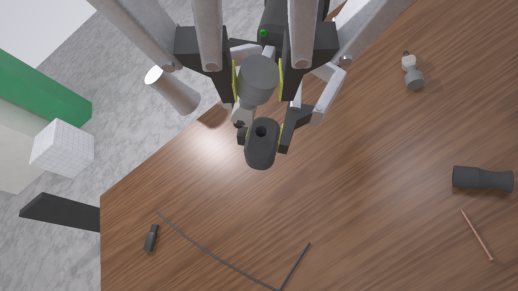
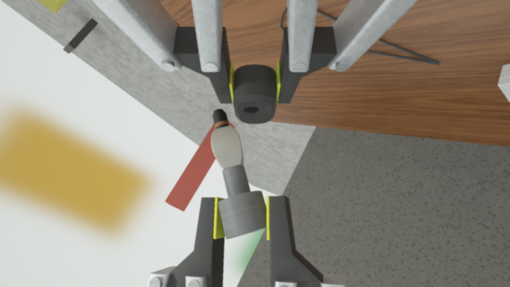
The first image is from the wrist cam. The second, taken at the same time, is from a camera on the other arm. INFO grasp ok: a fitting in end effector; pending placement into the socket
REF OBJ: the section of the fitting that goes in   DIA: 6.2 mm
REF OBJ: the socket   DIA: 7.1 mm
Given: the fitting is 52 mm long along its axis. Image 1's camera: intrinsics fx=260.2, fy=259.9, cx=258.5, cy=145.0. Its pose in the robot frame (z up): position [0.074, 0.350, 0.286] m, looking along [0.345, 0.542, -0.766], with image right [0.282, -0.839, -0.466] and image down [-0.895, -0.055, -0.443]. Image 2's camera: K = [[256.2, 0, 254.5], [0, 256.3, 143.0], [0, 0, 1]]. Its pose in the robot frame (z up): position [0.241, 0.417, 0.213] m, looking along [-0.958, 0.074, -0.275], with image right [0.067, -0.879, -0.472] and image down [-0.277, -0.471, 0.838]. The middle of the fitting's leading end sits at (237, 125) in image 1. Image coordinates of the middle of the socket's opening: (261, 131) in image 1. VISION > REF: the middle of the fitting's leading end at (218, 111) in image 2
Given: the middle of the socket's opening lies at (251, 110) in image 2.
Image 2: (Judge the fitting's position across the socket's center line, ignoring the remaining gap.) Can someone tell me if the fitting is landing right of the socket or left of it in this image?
It's landing left of it.
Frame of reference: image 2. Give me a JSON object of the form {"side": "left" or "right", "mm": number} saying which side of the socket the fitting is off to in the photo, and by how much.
{"side": "left", "mm": 14.6}
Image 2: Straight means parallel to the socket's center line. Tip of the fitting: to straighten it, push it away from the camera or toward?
Toward
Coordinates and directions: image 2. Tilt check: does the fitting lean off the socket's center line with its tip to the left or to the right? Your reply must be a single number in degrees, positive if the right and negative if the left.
-15
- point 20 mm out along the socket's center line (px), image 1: (260, 115)
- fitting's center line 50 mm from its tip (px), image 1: (259, 74)
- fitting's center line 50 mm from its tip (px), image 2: (247, 226)
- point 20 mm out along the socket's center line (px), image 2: (251, 154)
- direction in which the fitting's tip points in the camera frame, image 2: [-0.27, -0.90, 0.34]
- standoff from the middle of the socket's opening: 0.7 mm
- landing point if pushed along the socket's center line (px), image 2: (218, 109)
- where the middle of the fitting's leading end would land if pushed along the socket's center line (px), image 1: (237, 125)
